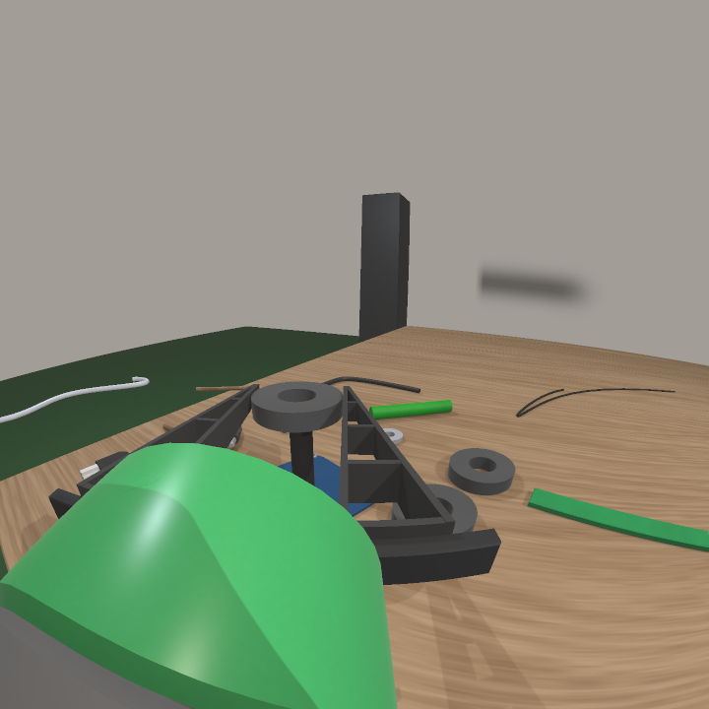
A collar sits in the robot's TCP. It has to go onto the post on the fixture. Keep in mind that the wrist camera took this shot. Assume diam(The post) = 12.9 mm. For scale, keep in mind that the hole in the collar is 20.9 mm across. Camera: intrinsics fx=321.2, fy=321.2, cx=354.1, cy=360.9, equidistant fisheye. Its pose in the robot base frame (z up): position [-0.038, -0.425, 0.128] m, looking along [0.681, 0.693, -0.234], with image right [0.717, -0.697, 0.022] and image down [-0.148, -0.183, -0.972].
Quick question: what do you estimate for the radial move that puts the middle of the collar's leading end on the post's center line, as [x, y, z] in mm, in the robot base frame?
[1.0, -1.1, 0.0]
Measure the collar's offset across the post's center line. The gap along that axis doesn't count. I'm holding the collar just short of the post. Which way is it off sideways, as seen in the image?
Left.
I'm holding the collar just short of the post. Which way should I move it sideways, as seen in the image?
Right.
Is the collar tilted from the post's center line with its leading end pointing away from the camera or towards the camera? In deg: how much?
0°
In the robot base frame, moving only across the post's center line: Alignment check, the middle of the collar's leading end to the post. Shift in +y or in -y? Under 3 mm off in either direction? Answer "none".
none
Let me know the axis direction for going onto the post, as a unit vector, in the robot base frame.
[0.00, 0.00, -1.00]
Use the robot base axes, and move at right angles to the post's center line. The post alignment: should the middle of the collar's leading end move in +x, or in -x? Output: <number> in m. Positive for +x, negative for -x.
0.0010
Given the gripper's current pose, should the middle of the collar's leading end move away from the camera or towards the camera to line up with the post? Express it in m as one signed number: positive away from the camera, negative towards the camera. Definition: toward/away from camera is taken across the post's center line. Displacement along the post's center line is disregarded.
-0.0003
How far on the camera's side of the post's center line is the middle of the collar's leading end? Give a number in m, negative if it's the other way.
-0.0003
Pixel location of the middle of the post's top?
[301, 431]
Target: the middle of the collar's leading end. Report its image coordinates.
[297, 412]
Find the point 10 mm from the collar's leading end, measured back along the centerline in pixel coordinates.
[296, 395]
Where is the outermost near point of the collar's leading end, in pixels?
[298, 432]
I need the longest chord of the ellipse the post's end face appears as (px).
23 px
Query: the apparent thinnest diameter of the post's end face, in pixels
10 px
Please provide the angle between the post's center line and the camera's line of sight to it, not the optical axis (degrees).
64°
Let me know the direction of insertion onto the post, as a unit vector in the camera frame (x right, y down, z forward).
[-0.02, 0.97, 0.23]
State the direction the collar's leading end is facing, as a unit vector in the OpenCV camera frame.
[-0.02, 0.97, 0.23]
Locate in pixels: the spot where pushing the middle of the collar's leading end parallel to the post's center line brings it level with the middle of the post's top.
[298, 430]
